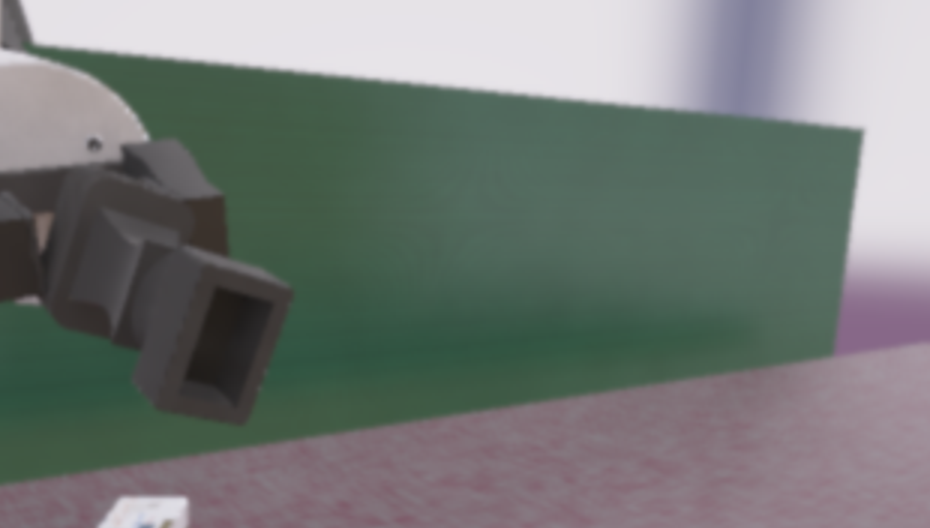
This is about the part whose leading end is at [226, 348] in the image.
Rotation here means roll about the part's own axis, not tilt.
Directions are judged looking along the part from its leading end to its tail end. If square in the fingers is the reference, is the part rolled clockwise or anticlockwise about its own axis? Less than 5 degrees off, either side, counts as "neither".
clockwise
